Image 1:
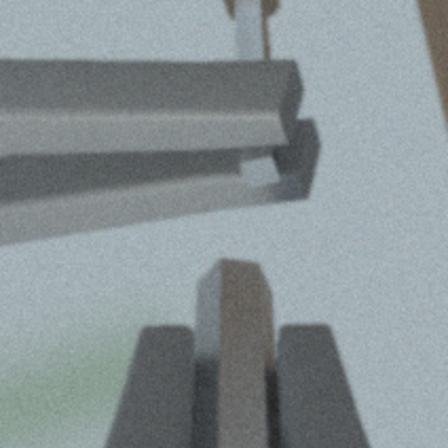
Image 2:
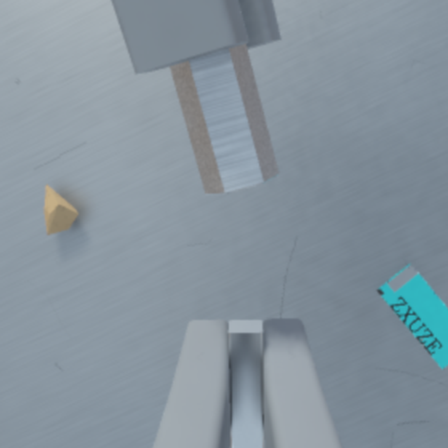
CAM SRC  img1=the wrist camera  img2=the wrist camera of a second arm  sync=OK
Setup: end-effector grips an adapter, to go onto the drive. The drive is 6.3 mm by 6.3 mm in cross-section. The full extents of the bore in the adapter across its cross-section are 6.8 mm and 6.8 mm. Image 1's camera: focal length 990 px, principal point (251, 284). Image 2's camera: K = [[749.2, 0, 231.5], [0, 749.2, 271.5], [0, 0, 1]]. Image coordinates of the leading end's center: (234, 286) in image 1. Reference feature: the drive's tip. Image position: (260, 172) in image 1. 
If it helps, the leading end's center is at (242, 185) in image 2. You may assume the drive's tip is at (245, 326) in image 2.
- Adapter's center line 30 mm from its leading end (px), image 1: (235, 399)
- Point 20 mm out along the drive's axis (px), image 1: (264, 248)
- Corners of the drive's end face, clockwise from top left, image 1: (239, 164), (271, 156), (280, 180), (248, 188)
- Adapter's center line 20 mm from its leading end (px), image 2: (211, 67)
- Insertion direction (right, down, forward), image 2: [0.02, 0.95, 0.30]
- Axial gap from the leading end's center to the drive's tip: 28 mm
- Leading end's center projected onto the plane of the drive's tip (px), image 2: (245, 337)
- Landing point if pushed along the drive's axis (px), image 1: (231, 178)
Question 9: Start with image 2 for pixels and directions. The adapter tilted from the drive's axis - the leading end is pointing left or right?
Right
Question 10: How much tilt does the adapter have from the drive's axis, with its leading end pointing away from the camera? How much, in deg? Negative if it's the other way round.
-4
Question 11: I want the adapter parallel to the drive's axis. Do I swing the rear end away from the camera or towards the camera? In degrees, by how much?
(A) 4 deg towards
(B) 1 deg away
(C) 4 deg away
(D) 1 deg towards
A
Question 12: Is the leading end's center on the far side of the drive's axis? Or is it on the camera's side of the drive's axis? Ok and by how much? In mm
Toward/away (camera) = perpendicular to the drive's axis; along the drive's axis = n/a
Camera's side, 6 mm
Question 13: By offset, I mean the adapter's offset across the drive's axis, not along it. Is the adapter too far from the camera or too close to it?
Too close to the camera, by 6 mm.
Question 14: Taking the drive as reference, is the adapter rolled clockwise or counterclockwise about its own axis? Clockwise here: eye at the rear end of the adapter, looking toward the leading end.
Counterclockwise
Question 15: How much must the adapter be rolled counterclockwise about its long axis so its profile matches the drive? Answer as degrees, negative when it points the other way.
-4
